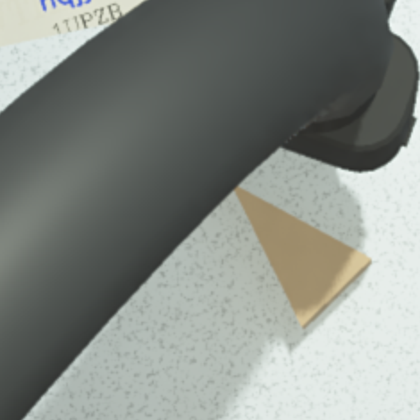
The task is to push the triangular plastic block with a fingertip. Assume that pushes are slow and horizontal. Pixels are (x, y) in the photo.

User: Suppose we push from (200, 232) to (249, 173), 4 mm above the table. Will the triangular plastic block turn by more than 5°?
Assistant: Yes.
